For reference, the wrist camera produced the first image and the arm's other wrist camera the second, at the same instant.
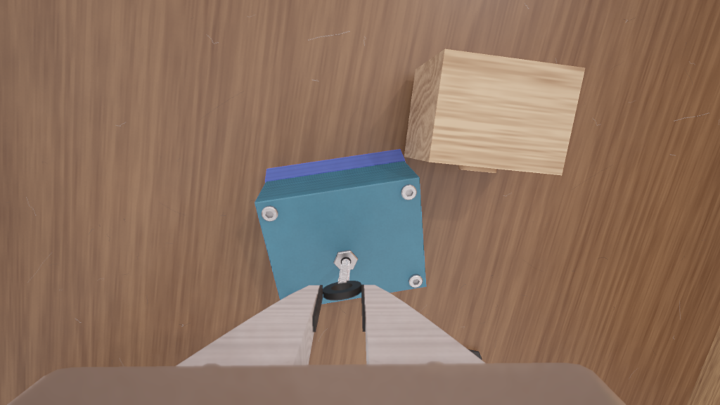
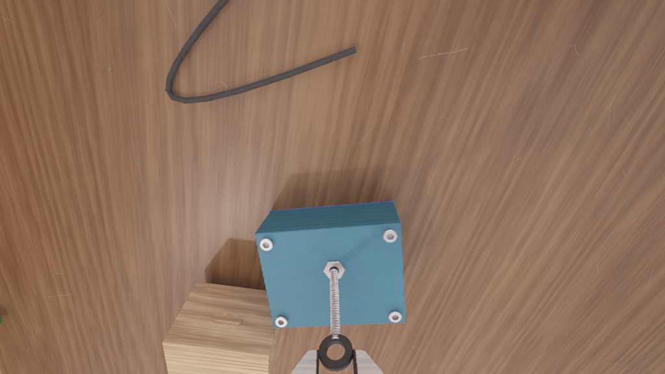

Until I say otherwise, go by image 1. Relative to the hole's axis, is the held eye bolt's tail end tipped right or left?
Left
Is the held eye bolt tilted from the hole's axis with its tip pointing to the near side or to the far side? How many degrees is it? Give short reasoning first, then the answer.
If it were straight, the held eye bolt would be seen about 31° from end-on
It's seen about 13° from end-on
Its tail end leans 31 - 13 = 18° to the near side, so its tip points to the far side
Answer: Far side, 18°
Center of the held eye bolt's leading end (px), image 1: (346, 263)
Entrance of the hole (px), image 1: (345, 261)
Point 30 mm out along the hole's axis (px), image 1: (350, 303)
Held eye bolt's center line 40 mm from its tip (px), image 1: (342, 290)
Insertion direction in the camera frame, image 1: [-0.10, -0.36, 0.93]
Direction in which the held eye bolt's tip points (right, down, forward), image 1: [-0.01, -0.05, 1.00]
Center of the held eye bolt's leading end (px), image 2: (333, 271)
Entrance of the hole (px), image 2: (334, 270)
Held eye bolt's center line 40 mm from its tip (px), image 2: (335, 353)
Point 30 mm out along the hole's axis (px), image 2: (329, 312)
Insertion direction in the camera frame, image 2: [0.07, -0.30, 0.95]
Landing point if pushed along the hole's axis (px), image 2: (333, 270)
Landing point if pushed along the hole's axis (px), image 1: (346, 262)
